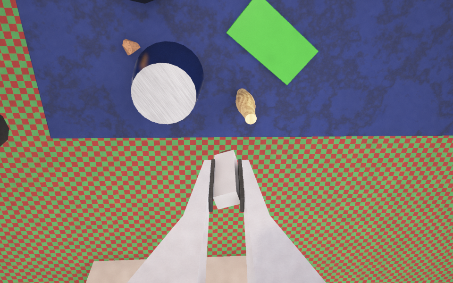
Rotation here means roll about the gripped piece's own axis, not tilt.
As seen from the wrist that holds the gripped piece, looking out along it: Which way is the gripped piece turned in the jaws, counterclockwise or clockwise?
counterclockwise
